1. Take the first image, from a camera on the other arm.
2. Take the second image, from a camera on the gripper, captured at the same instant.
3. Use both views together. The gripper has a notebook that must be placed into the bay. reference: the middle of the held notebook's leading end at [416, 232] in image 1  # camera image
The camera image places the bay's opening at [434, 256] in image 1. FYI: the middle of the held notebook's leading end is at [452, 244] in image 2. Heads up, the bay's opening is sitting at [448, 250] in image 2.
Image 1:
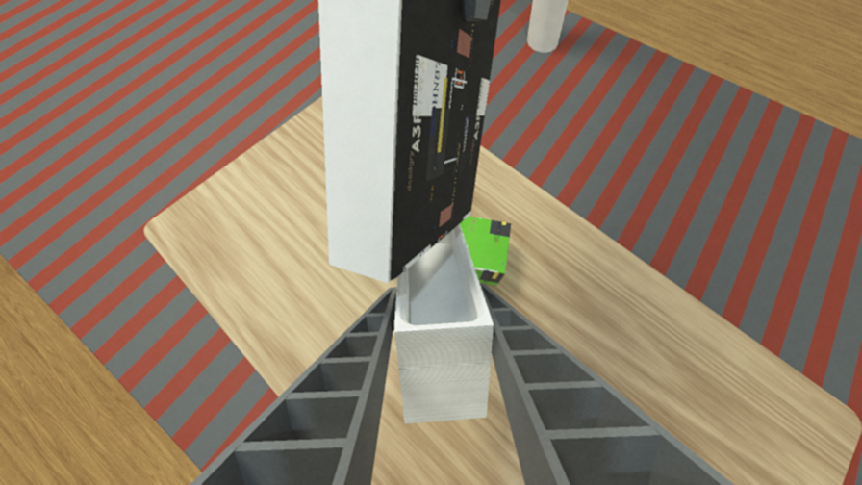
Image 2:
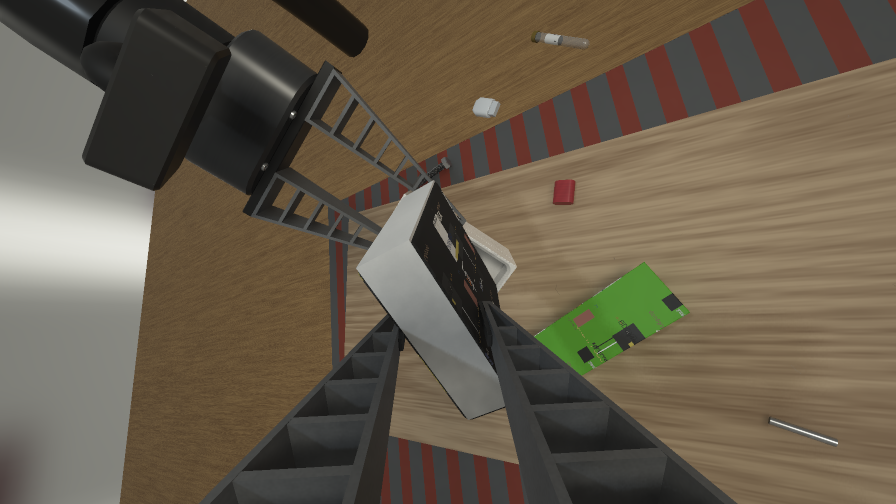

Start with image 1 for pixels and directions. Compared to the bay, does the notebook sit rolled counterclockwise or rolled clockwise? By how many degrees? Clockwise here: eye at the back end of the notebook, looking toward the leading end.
27.6° clockwise

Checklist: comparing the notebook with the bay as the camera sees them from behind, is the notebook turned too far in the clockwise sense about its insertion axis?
Yes

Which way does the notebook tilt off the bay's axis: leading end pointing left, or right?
left

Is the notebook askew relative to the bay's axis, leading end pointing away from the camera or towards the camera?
towards

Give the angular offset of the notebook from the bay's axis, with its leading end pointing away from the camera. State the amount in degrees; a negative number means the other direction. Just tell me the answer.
-4.4

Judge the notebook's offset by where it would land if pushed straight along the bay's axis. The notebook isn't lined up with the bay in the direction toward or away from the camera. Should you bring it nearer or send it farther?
Farther

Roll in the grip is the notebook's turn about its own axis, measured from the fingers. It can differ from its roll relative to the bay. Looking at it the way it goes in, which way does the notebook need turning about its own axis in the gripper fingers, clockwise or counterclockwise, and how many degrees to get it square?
28.3° clockwise

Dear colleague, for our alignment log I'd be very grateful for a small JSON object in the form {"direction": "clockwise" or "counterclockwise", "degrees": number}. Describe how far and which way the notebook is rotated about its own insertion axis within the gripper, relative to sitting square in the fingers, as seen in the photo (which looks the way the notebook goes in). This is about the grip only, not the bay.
{"direction": "counterclockwise", "degrees": 28.3}
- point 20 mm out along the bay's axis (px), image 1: [432, 212]
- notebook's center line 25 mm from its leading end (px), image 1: [420, 170]
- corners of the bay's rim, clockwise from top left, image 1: [406, 219], [451, 217], [480, 317], [405, 322]
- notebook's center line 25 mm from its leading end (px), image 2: [450, 262]
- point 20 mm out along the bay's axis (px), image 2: [447, 259]
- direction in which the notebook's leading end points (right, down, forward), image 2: [0.05, -0.40, 0.92]
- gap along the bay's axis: 12.4 mm
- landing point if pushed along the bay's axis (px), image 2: [452, 240]
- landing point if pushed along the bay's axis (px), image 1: [417, 259]
